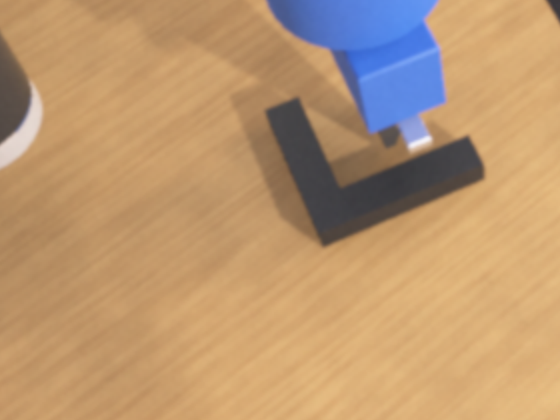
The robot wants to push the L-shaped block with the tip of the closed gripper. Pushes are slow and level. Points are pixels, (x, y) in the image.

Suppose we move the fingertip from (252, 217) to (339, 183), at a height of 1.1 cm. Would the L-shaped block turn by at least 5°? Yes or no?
No
